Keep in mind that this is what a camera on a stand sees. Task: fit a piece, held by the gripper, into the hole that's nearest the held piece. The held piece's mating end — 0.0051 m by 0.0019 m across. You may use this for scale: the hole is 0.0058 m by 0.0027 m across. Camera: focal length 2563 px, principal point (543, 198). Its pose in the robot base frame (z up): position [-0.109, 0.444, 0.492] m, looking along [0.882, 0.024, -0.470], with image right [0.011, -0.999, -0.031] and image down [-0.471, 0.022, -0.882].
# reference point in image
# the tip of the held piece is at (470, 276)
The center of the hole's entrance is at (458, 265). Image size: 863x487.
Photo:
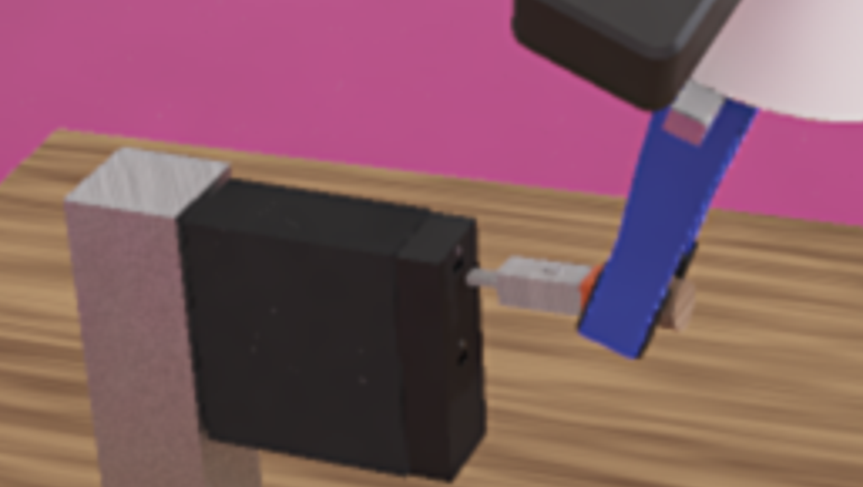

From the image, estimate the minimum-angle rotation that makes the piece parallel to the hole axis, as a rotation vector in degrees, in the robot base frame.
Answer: [3, -1, 3]
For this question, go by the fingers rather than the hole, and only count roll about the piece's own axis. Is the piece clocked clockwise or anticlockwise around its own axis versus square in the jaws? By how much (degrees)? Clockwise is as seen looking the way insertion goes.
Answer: Hard to tell from this view: probably between 35 degrees clockwise and 42 degrees anticlockwise. A closer look or another angle would help.
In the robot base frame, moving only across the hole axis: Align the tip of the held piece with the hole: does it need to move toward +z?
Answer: Yes
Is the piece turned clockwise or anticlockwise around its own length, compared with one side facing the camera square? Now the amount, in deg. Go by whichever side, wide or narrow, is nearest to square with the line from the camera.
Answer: Can't tell exactly from this view: probably between 0 degrees and 77 degrees anticlockwise. I'd look again from closer, or from another side.
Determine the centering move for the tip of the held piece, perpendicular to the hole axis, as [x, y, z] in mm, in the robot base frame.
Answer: [-1.3, 0.5, 3.3]
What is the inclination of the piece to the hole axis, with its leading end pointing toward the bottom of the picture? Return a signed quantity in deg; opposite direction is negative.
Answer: 1
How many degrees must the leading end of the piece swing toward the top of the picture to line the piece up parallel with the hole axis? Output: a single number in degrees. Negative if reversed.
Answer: 1
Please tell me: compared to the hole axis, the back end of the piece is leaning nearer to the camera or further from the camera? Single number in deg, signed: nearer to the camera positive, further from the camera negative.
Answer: 4
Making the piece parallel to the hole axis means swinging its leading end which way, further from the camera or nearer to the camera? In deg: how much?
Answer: 4 degrees nearer
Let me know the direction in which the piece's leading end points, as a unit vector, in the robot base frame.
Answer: [0.39, 0.92, -0.06]
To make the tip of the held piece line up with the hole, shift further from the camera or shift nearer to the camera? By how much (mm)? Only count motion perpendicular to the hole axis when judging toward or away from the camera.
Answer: Can't tell exactly from this view: somewhere between 9 mm nearer and 2 mm further. A closer look or another angle would help.
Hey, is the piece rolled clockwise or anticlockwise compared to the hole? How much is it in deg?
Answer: Unclear from this view: somewhere between 41 degrees clockwise and 36 degrees anticlockwise. A closer look or another angle would help.
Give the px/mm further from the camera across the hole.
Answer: 1.4
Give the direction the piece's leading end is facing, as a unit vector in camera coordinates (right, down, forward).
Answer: [-0.91, -0.11, 0.39]
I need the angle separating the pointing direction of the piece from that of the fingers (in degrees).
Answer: 66
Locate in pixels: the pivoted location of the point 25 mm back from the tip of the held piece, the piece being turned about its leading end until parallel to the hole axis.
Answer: (565, 291)
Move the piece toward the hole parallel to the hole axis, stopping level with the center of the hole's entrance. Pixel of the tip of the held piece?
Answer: (461, 274)
